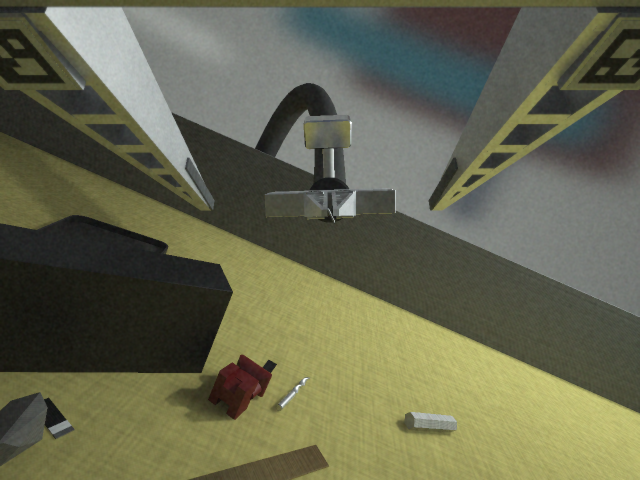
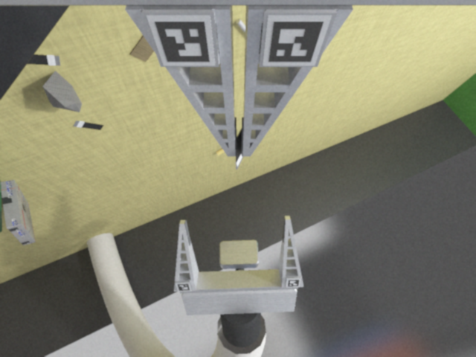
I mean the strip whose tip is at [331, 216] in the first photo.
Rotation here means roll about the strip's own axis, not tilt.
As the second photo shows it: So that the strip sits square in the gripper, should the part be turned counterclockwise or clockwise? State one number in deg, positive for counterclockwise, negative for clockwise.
+23
